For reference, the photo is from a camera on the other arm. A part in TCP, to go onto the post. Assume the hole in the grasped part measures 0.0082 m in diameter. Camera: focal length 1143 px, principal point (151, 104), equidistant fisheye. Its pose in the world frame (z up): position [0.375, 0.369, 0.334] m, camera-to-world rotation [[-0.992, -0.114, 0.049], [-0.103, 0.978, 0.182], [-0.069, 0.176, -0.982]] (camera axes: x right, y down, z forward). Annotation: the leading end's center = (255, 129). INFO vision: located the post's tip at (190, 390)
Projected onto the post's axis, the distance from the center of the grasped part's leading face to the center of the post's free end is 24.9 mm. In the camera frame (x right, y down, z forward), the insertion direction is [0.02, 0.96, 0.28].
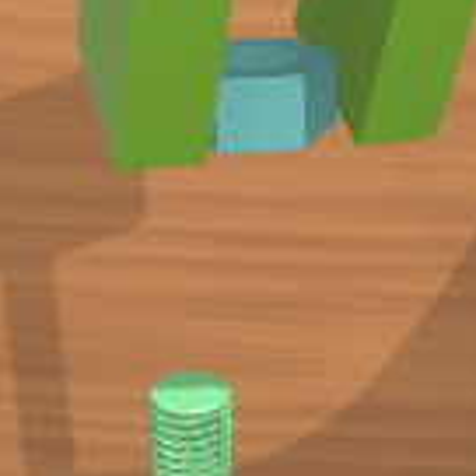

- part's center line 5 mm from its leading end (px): (254, 76)
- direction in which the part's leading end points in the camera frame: [0.05, 0.95, 0.30]
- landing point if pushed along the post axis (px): (252, 372)
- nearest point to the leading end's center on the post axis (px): (187, 142)
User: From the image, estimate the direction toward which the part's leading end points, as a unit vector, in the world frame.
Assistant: [-0.14, 0.98, -0.13]
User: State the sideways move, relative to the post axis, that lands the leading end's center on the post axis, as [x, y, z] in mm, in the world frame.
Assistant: [5.9, 1.1, 3.6]
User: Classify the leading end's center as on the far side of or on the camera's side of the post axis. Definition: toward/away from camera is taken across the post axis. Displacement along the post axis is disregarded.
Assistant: far side
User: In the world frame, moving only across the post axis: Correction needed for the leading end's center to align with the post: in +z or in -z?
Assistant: +z
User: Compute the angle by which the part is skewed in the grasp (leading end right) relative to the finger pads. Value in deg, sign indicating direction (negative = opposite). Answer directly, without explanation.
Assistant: 1.7
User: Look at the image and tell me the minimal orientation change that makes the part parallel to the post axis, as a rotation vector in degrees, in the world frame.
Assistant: [1, 0, -1]
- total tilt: 2.0°
